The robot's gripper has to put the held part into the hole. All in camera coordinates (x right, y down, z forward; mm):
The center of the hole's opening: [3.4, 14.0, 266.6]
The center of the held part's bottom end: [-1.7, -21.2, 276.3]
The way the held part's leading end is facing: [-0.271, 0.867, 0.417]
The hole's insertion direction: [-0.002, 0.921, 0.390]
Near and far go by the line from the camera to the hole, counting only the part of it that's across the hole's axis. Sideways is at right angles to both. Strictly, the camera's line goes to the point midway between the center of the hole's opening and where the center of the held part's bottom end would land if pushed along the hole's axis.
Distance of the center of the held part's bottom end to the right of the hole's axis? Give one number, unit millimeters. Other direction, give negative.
-5.2

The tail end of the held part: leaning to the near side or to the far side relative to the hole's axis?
near side

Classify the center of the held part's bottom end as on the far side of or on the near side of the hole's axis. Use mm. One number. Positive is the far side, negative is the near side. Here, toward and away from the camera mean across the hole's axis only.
22.7

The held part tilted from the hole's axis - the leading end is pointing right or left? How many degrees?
left, 16°
